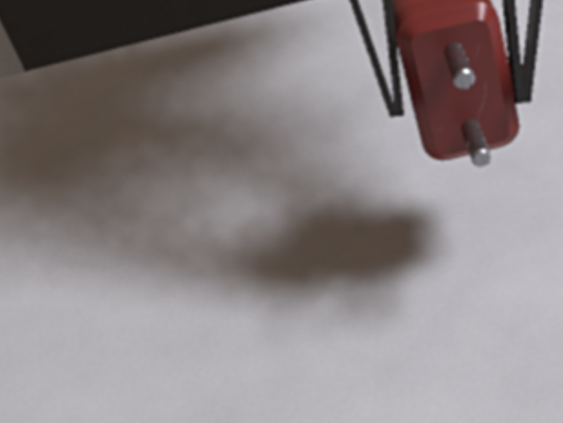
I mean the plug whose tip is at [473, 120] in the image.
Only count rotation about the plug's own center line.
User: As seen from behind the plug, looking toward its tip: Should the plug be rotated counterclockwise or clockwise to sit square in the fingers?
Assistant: counterclockwise
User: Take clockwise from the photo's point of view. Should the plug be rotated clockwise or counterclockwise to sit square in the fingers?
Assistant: clockwise
